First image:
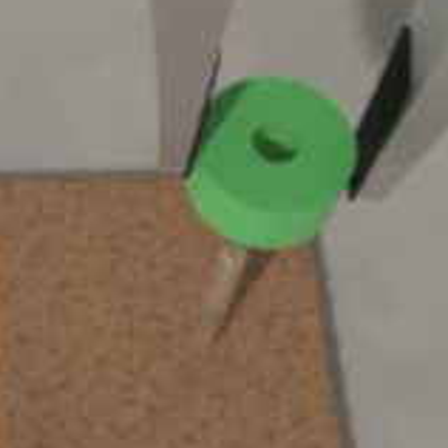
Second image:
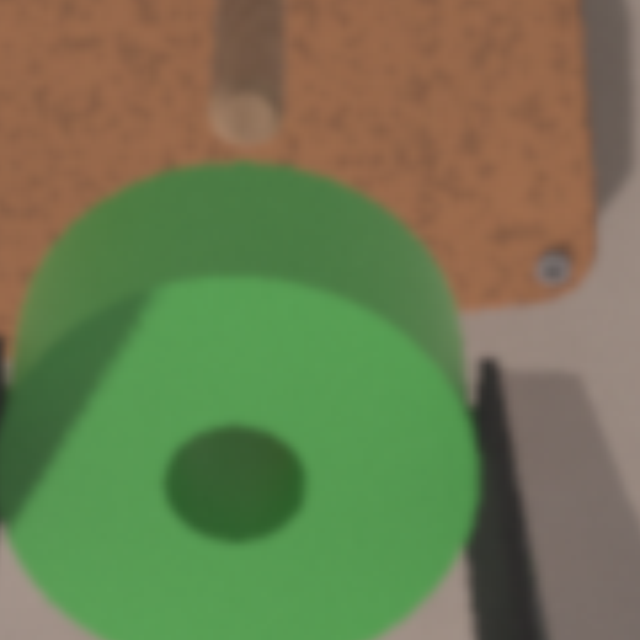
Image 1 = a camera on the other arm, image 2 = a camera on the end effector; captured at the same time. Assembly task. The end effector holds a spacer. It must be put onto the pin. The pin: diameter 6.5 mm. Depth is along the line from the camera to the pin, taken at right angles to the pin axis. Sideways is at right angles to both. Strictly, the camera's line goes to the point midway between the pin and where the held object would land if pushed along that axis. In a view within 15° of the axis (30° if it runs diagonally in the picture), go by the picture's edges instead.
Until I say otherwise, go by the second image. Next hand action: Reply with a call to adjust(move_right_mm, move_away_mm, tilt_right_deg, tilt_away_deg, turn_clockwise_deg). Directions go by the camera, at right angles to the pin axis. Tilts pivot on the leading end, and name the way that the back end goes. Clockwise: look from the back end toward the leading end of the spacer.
adjust(0.1, -0.9, 0, 0, 0)

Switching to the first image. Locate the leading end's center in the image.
[262, 180]

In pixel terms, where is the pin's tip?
[235, 251]

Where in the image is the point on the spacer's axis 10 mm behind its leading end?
[270, 157]

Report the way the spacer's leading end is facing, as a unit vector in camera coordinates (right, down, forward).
[0.01, 0.49, 0.87]

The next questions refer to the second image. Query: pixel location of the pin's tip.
[246, 117]

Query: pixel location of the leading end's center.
[239, 355]

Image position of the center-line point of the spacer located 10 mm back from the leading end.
[237, 434]

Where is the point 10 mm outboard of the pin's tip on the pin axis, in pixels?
[245, 173]

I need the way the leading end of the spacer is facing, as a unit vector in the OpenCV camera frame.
[0.01, -0.46, 0.89]

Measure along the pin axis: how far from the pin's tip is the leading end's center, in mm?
35.9 mm

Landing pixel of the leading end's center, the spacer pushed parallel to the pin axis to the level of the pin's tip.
[245, 126]

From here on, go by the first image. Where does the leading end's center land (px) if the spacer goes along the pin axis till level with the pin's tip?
[235, 254]

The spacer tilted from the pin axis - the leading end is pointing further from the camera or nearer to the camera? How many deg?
0 degrees
